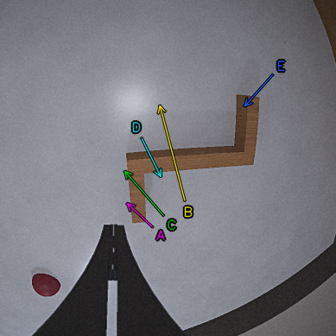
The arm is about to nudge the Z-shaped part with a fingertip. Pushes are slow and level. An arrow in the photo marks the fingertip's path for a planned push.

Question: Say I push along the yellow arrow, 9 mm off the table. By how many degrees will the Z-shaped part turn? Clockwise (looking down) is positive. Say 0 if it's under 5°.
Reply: 37
